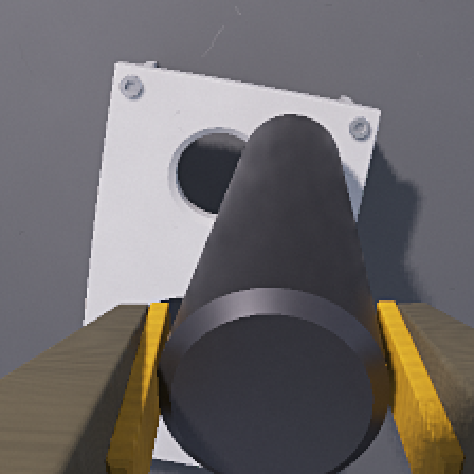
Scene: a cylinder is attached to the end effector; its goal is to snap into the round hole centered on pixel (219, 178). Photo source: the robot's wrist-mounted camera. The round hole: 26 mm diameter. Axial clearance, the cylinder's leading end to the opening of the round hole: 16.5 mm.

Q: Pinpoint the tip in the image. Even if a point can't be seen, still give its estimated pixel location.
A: (291,161)
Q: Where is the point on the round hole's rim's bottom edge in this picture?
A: (219,221)
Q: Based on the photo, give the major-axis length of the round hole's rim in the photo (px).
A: 90
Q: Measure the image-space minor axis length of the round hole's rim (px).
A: 86
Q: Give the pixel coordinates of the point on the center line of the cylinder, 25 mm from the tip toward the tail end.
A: (289,184)
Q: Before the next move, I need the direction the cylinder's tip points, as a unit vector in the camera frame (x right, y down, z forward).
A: [0.08, -0.31, 0.95]
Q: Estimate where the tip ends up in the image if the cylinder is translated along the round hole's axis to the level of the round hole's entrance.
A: (288,148)
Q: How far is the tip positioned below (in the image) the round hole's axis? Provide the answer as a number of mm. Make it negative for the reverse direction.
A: -8.9
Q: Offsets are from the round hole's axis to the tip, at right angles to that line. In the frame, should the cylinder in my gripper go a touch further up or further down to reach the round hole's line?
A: down
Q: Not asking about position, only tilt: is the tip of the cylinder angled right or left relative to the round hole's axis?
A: right
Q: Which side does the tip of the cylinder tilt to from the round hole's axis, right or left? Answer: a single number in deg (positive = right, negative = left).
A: +4
